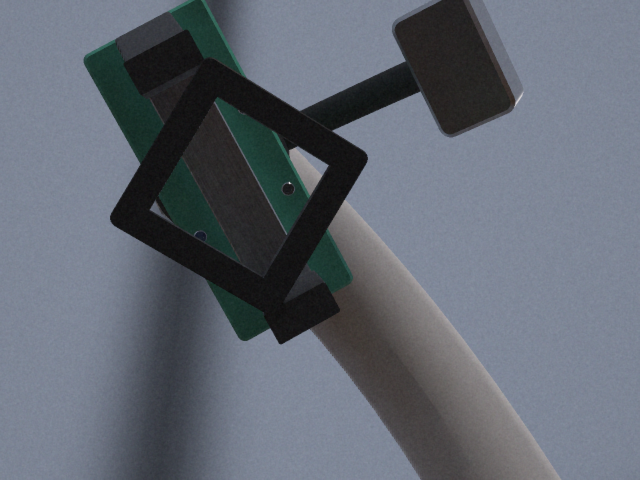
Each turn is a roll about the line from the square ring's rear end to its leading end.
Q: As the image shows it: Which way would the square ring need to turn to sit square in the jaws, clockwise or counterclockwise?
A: Clockwise
